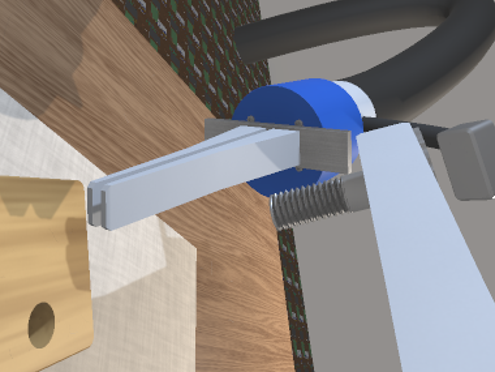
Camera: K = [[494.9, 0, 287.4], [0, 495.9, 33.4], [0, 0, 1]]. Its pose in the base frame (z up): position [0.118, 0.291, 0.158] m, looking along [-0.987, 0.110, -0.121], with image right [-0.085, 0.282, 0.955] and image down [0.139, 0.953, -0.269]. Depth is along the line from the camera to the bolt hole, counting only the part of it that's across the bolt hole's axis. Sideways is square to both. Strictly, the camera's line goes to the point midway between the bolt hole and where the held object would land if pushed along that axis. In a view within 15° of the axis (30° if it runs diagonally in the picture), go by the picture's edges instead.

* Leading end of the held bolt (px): (274, 212)
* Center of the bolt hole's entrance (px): (41, 324)
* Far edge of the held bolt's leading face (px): (279, 212)
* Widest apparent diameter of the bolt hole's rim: 47 px
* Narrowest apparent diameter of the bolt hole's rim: 27 px
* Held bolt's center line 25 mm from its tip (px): (347, 193)
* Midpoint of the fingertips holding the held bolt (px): (393, 170)
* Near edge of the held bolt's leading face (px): (270, 212)
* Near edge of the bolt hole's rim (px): (27, 329)
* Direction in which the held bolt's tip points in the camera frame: [-0.94, 0.29, 0.15]
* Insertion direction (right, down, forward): [-0.96, 0.27, 0.12]
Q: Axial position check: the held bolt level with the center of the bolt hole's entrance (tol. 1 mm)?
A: No
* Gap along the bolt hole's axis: 84 mm
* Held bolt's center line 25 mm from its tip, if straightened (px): (348, 195)
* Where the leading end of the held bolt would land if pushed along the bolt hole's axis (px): (45, 267)
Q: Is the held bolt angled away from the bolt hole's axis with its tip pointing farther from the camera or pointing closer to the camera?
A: Farther
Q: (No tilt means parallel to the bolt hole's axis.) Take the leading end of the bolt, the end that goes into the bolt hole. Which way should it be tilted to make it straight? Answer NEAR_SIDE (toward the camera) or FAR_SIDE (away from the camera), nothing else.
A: NEAR_SIDE
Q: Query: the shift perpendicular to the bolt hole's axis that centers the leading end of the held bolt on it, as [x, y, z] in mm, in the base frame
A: [10.3, 14.4, 0.0]
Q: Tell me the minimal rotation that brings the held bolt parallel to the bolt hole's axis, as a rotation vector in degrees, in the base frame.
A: [-2, -1, 0]
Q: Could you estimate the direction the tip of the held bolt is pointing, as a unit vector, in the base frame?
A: [-0.03, 0.03, -1.00]
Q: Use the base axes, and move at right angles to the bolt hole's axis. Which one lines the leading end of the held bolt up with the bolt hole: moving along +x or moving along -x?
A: +x
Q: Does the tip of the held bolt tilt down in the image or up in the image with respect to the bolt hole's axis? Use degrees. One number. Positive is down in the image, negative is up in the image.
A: 1
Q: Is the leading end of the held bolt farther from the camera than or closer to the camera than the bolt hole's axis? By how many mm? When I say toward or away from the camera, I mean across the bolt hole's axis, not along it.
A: 2 mm farther
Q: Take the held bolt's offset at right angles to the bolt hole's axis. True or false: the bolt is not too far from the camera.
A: False
